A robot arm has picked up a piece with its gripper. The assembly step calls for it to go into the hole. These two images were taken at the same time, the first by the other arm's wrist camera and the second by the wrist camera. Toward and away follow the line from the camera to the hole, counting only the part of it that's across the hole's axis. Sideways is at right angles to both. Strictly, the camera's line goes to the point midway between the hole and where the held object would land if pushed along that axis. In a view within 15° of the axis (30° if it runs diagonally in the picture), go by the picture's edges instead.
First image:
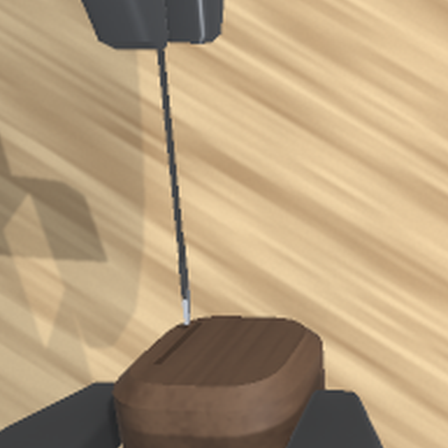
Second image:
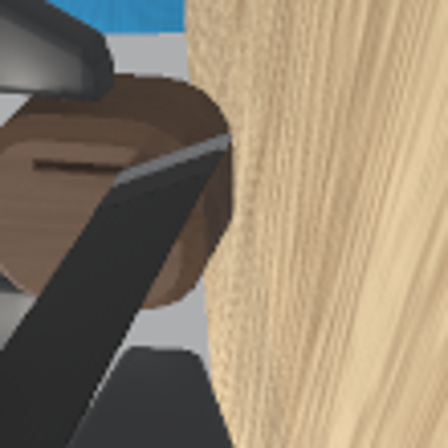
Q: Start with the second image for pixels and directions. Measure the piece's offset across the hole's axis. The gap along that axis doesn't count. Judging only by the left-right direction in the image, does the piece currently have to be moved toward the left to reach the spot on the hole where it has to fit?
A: Yes

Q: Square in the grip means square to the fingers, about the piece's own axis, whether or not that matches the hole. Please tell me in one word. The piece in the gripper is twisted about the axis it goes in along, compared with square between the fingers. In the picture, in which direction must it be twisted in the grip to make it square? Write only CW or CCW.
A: CW

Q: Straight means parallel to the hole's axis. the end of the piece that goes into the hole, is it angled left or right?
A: left

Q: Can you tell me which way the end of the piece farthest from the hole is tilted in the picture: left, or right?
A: Right

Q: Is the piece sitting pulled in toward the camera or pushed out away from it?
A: Pulled in toward the camera, 8.2 mm.

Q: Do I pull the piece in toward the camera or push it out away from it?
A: Push it out away from the camera, 8.2 mm.

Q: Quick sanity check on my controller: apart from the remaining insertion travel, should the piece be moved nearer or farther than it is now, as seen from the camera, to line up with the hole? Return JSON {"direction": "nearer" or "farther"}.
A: {"direction": "farther"}

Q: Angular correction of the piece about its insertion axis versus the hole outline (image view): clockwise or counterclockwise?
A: clockwise

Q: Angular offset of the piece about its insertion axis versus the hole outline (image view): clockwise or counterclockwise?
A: counterclockwise

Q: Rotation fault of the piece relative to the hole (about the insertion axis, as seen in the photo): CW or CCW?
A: CCW
